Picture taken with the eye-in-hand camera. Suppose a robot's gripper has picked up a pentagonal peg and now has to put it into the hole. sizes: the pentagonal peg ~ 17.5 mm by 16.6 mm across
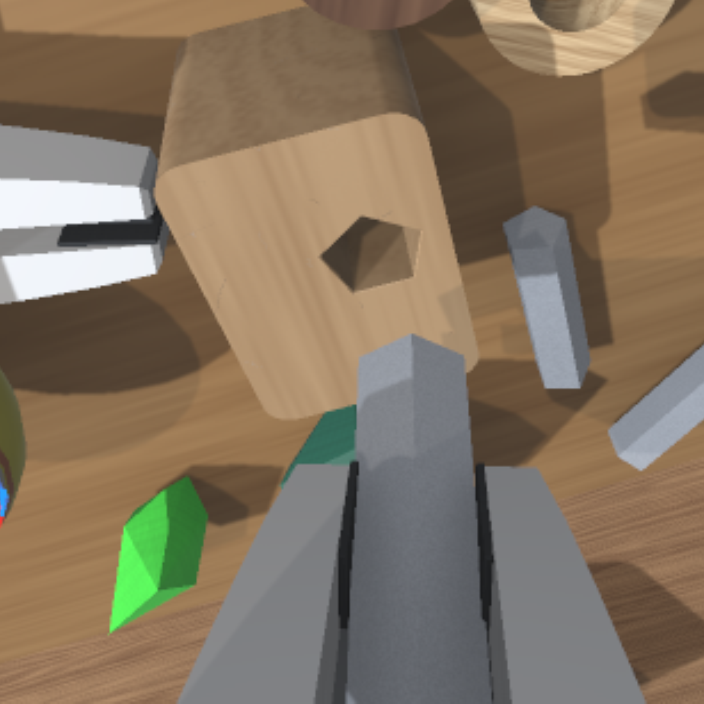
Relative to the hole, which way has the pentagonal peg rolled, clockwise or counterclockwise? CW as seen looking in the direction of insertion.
Clockwise
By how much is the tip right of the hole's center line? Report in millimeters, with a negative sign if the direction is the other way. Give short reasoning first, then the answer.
Tip at [411, 366], hole at [374, 256]
Gap along the axis ≈ 31.5 mm
Pushed straight in, it lands at [388, 241]
Its miss has a component of 15.8 px right
Scale that way ≈ 5.04 px/mm
Offset = 15.8 / 5.04 = 3.1 mm
So: 3.1
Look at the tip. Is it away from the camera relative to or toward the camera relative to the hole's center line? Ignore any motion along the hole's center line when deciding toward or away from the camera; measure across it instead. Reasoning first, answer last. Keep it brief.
Tip at [411, 366], hole at [374, 256]
Gap along the axis ≈ 31.5 mm
Pushed straight in, it lands at [388, 241]
Its miss has a component of 11.7 px toward the camera
Scale that way ≈ 3.7 px/mm
Offset = 11.7 / 3.7 = 3.2 mm
So: Toward
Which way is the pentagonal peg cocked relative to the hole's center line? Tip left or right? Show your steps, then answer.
Tip at [411, 366]
30 mm back along its center line: [415, 548]
If it were straight, that would be at [443, 537]
The difference has a component of 29.4 px left
At about 7.21 px/mm, that's 29.4 / 7.21 = 4.1 mm
Its back end leans asin(4.1 / 30) = 8° that way, so its tip points right
So: Right
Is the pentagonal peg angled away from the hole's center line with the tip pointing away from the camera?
No
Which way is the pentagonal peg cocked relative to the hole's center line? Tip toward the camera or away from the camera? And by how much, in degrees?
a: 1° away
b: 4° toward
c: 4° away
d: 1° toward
b
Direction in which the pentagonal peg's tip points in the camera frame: [-0.04, -0.65, 0.76]
